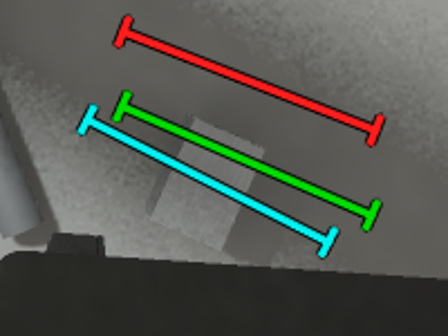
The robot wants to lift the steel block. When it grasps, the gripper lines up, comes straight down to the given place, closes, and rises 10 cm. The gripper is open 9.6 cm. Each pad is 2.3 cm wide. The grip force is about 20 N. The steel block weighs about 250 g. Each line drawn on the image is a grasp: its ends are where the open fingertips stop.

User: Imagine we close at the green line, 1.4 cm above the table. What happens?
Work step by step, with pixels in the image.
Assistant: Open fingertips: (122, 106) and (371, 215)
Way in: clear.
The fingers overlap it by 2.0 cm from their tips.
Width at the pads: 2.6 cm
Once gripped, the pads press on it head-on.
Weight: about 250 g
Center of mass: (202, 179), 1.2 cm horizontally from the middle of where it's gripped
The pads can hold that.
Answer: It's held firmly, and lifts cleanly.
